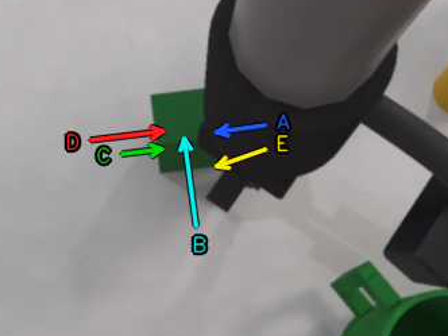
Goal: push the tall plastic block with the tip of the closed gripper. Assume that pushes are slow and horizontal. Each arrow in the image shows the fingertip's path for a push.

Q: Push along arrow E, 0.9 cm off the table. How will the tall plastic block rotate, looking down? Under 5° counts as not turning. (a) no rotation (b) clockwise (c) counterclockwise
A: b
